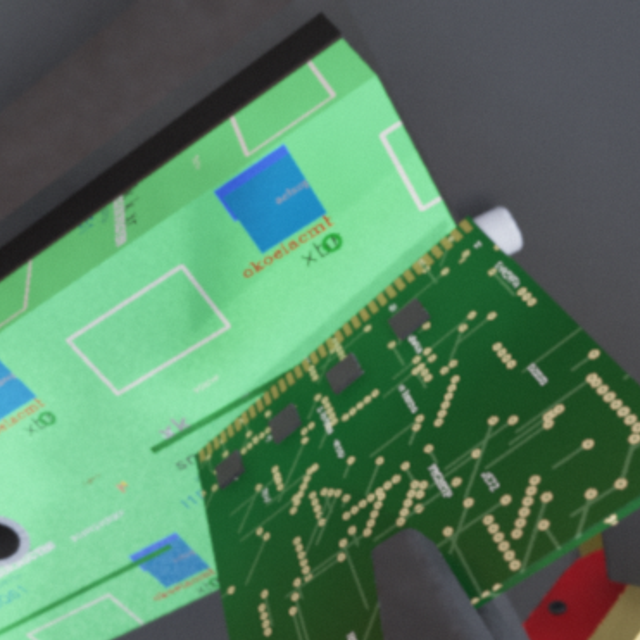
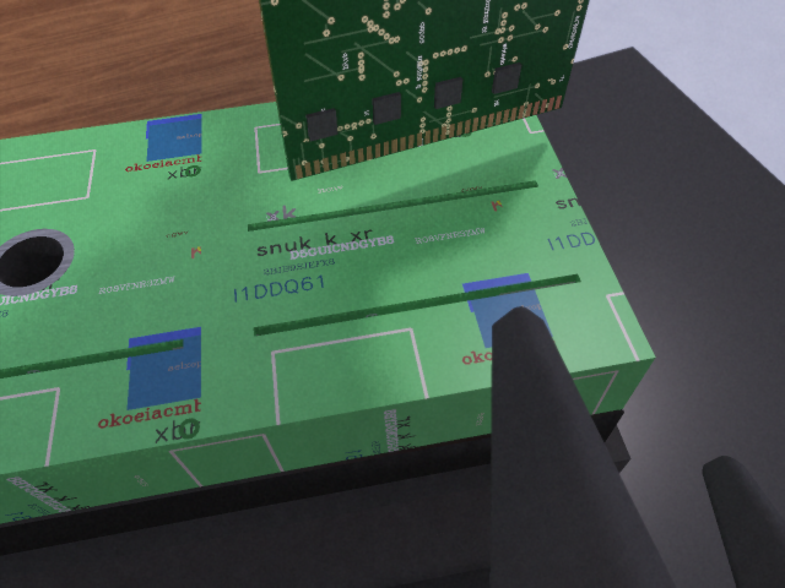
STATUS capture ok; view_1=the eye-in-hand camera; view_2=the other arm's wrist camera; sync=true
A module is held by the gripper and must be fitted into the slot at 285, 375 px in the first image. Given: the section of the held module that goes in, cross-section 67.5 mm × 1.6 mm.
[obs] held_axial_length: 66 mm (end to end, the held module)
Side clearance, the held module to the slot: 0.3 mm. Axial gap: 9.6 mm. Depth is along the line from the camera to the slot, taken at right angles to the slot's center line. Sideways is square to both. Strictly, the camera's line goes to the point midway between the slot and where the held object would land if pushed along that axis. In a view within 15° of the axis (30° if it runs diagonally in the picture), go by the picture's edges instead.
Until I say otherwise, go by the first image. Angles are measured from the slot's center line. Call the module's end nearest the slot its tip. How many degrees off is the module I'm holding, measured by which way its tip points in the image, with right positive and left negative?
-2°
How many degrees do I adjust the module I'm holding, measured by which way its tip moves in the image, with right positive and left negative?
2°
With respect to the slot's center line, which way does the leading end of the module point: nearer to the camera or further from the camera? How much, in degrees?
Further, 2°
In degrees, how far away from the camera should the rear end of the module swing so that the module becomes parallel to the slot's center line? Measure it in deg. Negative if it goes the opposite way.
2
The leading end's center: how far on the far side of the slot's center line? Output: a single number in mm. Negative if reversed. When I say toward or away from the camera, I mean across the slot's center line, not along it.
-11.0
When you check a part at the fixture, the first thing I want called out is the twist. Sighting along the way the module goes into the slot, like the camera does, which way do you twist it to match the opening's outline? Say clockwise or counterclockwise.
clockwise
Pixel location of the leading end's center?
(321, 347)
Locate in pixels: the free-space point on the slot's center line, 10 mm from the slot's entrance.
(294, 405)
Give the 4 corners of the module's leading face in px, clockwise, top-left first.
(198, 450), (461, 220), (467, 226), (204, 454)
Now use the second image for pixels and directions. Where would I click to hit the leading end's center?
(432, 141)
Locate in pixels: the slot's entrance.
(395, 205)
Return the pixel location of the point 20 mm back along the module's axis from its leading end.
(437, 61)
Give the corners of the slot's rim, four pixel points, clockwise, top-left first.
(250, 223), (532, 180), (535, 187), (251, 230)
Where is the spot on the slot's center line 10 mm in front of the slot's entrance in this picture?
(394, 173)
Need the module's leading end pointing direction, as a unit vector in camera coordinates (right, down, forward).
[0.00, 0.61, 0.79]
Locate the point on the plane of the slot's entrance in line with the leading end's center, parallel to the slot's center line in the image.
(431, 172)
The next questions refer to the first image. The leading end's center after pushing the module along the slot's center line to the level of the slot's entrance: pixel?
(310, 320)
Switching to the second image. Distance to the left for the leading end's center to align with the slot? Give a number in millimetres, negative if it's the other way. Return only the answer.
8.6
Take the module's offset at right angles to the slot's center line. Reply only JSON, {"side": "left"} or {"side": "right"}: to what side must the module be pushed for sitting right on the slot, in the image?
{"side": "left"}
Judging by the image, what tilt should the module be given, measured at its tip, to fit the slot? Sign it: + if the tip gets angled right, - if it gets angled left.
2°
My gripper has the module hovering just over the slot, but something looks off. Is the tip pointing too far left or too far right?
Too far left.
